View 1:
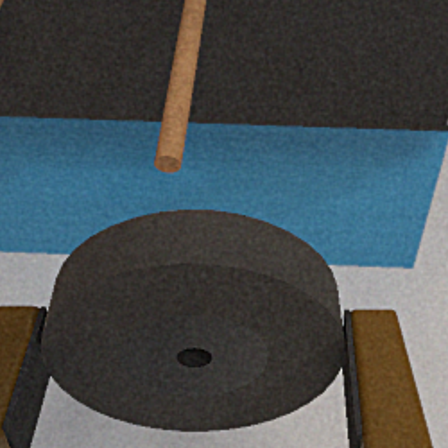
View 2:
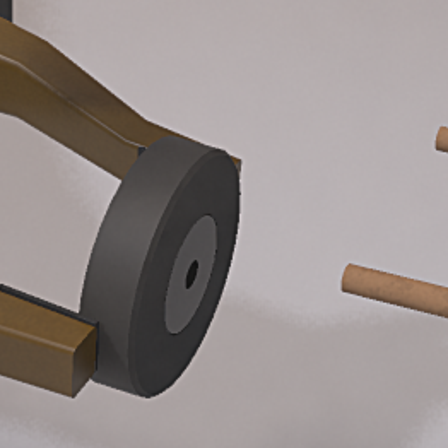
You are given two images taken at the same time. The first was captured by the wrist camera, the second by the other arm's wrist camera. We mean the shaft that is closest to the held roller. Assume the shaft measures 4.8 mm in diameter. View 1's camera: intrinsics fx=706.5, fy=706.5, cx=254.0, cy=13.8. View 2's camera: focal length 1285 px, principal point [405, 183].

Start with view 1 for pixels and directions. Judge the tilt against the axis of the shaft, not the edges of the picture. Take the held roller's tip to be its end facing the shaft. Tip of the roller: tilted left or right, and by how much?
Left by 2.6°
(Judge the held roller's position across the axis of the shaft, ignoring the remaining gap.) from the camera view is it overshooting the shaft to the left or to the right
to the right
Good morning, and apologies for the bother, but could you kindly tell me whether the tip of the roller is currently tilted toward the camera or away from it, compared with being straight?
Away
